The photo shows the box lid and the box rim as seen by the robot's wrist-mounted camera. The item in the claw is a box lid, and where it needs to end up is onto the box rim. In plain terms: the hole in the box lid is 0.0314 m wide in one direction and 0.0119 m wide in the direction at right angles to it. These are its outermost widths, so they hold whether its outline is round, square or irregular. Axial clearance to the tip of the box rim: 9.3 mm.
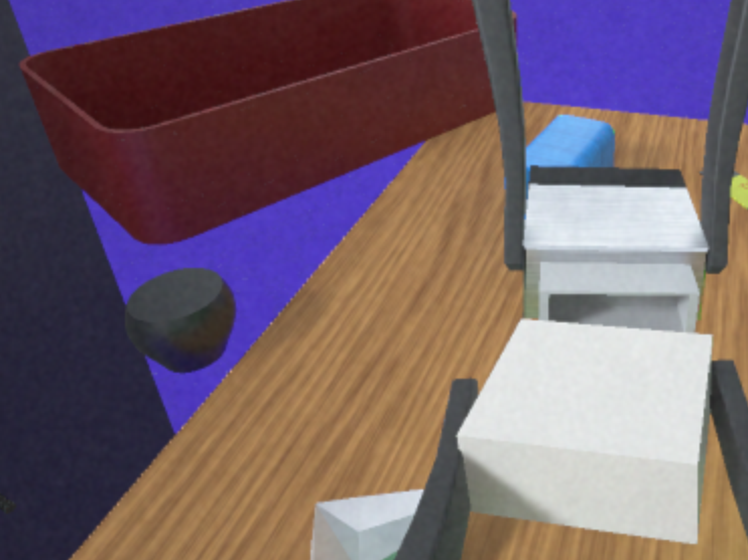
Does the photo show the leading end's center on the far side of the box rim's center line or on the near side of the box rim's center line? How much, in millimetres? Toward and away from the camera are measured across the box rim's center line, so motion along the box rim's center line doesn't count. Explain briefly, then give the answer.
Leading end at (616, 359), box rim at (618, 315)
Gap along the axis ≈ 9.3 mm
Pushed straight on, it lands at (612, 328)
Its miss has a component of 12.3 px to the far side
Scale that way ≈ 4.4 px/mm
Offset = 12.3 / 4.4 = 2.8 mm
Answer: 2.8 mm to the far side
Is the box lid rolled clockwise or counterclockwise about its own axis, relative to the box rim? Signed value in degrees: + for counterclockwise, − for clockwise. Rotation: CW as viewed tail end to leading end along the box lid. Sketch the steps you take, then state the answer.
Across its leading end, its midline runs from (525, 351) to (711, 368)
Matched to the box rim, that would run from (524, 343) to (711, 376)
So it's rolled about 5° counterclockwise
Answer: 5
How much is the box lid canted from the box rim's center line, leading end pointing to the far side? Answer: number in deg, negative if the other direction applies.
3
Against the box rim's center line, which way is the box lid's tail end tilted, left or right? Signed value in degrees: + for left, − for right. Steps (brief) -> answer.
Leading end at (616, 359)
20 mm back along its center line: (591, 440)
If it were straight, that would be at (625, 444)
The difference has a component of 33.6 px left
At about 6.59 px/mm, that's 33.6 / 6.59 = 5.1 mm
Its tail end leans asin(5.1 / 20) = 15° that way, so its leading end points right
Answer: 15
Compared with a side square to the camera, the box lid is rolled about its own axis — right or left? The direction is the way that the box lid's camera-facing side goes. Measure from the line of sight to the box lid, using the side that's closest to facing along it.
left
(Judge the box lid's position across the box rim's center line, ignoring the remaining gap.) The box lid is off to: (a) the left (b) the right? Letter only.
a
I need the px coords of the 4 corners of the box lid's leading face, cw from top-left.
(521, 317), (712, 334), (711, 402), (528, 383)
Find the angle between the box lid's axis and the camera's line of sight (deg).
39
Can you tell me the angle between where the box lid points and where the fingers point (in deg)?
15
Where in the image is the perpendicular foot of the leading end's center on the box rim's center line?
(622, 346)
